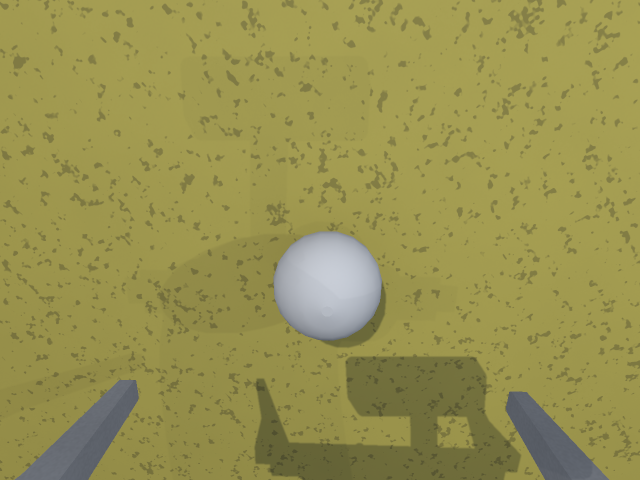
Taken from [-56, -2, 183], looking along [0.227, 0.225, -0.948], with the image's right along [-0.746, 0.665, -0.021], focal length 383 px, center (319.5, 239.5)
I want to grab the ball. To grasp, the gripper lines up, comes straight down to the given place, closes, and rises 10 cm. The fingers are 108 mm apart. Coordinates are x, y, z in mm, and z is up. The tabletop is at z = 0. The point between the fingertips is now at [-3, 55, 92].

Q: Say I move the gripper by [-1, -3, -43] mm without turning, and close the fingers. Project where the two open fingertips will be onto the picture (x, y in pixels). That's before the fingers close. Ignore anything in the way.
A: [183, 307] and [456, 315]

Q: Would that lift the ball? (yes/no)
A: no

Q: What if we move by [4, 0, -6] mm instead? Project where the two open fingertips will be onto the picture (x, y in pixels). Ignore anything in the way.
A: [138, 382] and [489, 393]

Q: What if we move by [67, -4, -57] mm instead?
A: [97, 376] and [326, 383]

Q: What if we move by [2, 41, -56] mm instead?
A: [260, 363] and [498, 370]
